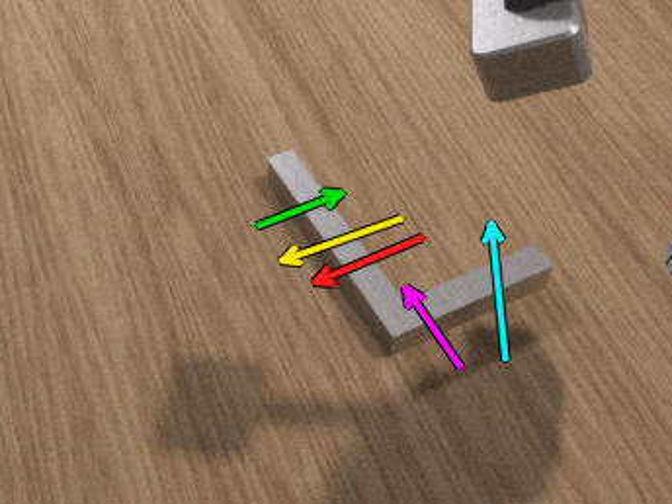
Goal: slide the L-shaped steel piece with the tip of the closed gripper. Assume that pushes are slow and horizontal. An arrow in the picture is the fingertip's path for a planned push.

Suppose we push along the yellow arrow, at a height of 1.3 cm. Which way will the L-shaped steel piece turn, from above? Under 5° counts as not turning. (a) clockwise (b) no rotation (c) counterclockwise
c
